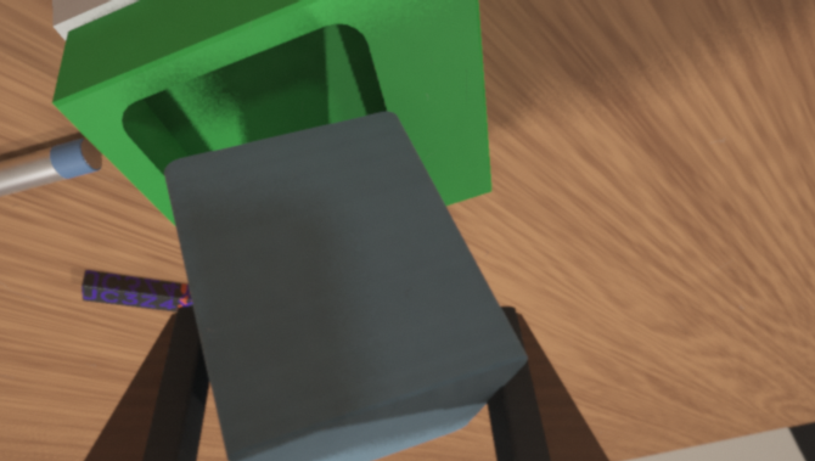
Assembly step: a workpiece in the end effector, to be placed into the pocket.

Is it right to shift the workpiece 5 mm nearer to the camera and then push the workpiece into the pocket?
Not yet. Swing the workpiece's back end 10° to the left and 4° nearer to the camera, pivoting on its leading end. Twist it 17° anticlockwise, as seen from its back end. Then make that move, and guide it straight in.
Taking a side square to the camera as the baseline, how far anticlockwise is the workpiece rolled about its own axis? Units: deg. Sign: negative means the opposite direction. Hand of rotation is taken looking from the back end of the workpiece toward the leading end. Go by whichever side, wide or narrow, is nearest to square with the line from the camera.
-8
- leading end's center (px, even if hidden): (293, 209)
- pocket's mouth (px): (282, 160)
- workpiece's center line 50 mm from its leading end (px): (362, 401)
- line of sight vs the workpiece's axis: 53°
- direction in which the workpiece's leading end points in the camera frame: [-0.32, -0.84, 0.44]
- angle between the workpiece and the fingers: 20°
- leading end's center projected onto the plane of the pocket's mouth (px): (288, 174)
